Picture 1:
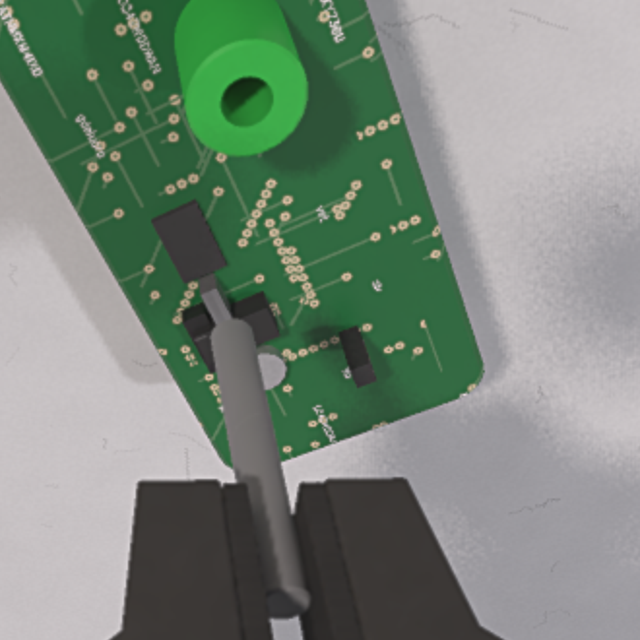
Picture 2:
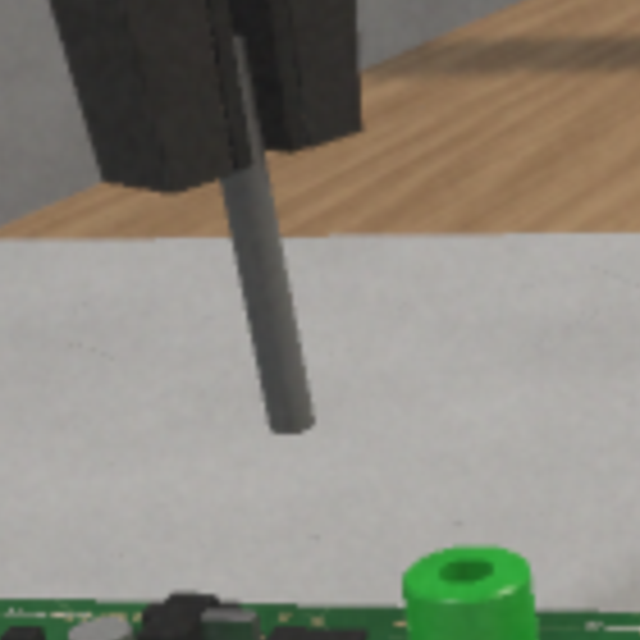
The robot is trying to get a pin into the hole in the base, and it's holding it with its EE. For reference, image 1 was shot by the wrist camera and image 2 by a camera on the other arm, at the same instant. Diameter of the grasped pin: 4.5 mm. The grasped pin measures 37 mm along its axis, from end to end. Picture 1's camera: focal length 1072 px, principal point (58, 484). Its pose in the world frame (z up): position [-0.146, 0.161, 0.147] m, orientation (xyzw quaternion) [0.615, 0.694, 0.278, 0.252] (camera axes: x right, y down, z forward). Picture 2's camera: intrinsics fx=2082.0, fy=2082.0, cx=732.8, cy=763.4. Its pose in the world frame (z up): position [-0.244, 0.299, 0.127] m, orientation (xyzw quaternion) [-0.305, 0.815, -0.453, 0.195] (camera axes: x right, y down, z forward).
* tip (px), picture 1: (231, 334)
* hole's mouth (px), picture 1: (246, 102)
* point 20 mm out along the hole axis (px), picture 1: (273, 201)
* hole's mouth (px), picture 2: (465, 571)
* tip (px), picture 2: (292, 427)
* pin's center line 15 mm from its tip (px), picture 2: (264, 279)
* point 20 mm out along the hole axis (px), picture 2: (442, 371)
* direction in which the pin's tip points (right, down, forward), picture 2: [0.07, 0.86, 0.51]
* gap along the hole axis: 10.2 mm
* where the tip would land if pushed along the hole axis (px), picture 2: (307, 522)
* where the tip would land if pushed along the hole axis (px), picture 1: (221, 282)
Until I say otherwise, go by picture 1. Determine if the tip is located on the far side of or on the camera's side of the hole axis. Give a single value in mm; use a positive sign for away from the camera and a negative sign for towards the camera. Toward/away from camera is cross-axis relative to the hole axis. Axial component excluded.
20.6
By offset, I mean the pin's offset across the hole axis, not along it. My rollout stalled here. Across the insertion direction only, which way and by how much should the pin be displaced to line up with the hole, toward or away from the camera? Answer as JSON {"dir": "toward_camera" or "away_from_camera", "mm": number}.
{"dir": "toward_camera", "mm": 20.6}
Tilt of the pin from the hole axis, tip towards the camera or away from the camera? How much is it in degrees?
2° towards
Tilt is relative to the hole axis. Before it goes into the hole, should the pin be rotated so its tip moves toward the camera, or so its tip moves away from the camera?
It should be rotated so its tip moves away from the camera.
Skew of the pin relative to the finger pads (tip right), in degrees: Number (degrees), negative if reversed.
-1
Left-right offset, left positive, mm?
6.7 mm
